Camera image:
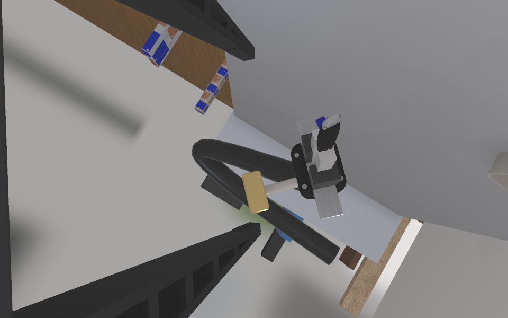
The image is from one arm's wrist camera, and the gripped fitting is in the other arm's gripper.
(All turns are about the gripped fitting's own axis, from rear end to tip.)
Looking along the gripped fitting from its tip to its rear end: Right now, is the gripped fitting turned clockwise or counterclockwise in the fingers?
Counterclockwise
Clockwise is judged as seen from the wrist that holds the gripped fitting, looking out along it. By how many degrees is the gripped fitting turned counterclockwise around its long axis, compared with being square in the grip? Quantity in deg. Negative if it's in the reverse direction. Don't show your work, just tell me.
-12
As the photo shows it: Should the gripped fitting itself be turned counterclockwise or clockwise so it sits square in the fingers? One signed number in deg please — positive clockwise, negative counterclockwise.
12
